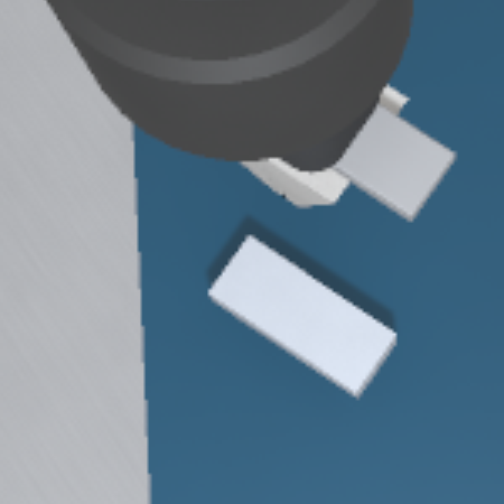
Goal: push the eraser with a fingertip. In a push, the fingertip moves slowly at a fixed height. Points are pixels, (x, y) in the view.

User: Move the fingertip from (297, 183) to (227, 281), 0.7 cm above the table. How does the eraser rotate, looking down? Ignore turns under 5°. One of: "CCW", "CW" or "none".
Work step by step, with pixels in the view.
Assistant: In the view, it goes mostly down.
The center of mass is at (303, 317).
The push's line passes left of the center of mass.
Pushing down, left of the center of mass, turns it counterclockwise.
Answer: CCW
